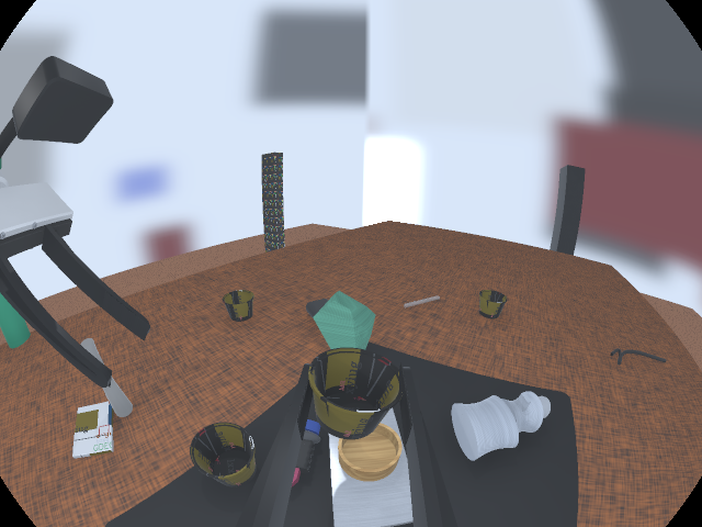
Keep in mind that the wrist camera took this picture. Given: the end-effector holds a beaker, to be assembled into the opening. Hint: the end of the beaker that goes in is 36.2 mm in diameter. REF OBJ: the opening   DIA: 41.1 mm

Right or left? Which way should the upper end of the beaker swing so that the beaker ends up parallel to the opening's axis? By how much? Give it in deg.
left, 9 degrees
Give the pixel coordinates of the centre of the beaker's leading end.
[347, 414]
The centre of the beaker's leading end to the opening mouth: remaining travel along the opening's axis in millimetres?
47.5 mm
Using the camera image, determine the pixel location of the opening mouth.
[370, 445]
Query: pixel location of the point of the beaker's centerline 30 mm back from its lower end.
[357, 378]
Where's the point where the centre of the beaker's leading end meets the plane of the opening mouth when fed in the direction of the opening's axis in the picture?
[346, 452]
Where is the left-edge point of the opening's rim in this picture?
[341, 443]
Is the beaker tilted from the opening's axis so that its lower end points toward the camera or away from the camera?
toward
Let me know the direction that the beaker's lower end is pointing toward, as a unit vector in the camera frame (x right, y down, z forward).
[-0.17, 0.94, 0.28]
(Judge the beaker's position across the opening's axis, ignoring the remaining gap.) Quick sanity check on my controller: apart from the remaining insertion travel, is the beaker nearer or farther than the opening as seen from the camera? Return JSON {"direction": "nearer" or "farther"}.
{"direction": "nearer"}
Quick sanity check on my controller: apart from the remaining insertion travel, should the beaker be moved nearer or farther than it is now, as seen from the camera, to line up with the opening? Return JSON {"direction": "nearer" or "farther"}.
{"direction": "farther"}
